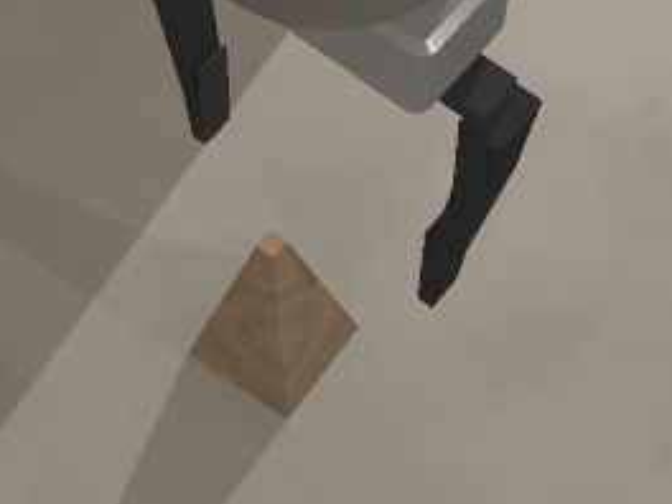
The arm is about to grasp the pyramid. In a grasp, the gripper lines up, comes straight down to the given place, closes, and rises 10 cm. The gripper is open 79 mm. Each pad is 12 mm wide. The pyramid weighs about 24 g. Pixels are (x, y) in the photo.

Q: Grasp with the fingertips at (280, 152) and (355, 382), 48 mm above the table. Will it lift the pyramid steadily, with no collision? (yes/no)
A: no
